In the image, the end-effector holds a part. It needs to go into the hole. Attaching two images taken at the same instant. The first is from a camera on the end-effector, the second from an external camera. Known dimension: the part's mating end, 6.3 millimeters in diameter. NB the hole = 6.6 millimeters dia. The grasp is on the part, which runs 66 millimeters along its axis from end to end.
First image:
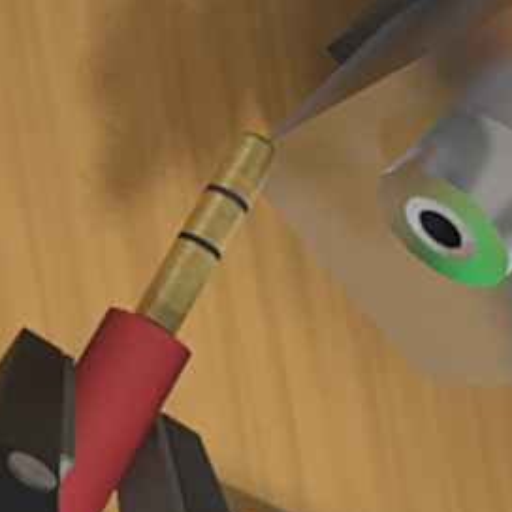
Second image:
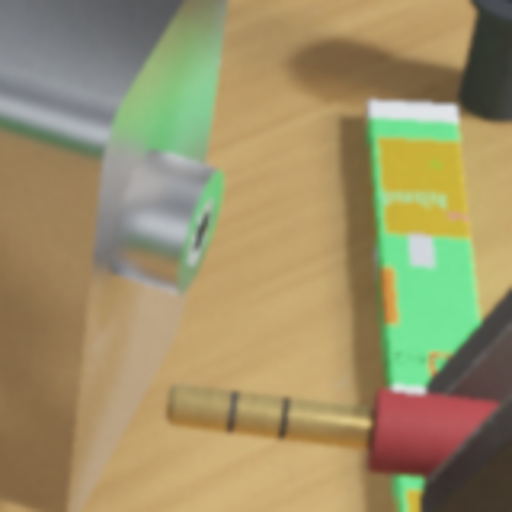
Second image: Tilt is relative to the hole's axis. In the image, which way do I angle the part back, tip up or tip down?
Tip up

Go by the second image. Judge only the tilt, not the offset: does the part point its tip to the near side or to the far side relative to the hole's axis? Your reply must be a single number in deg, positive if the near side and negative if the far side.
+11

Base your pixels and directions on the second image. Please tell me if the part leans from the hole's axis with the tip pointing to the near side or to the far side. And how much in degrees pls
11 degrees to the near side

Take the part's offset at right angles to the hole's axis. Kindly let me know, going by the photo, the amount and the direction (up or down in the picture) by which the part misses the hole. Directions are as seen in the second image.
Down, 25.4 mm

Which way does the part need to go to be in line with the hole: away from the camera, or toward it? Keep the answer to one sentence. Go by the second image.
It needs to go away from the camera.

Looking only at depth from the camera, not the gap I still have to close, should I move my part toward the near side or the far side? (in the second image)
Toward the far side.

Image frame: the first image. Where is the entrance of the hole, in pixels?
(440, 229)

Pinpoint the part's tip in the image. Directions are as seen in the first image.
(259, 142)

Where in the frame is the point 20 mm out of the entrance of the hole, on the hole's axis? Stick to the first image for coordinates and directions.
(335, 337)

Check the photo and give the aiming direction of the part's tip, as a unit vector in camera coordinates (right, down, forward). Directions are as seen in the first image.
[0.50, -0.86, 0.15]

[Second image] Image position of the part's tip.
(167, 403)

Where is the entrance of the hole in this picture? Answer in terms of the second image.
(200, 232)

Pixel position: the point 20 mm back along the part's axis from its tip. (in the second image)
(304, 420)

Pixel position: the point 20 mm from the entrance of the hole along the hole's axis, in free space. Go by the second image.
(329, 273)

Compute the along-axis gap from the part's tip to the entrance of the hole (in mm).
4.4

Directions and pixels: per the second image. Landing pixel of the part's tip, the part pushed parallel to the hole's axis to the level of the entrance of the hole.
(139, 393)

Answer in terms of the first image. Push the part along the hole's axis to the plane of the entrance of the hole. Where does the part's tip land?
(281, 121)
